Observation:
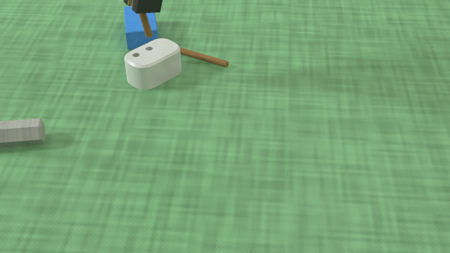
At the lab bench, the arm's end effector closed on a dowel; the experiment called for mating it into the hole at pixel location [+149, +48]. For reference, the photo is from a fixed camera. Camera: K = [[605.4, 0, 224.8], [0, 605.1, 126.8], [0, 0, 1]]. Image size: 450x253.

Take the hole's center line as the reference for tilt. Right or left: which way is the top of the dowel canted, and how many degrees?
Left, 9.8 degrees

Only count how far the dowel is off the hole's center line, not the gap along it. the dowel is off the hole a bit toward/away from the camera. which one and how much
toward, 7.9 mm

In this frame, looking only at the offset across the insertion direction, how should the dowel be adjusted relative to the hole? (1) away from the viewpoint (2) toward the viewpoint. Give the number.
1
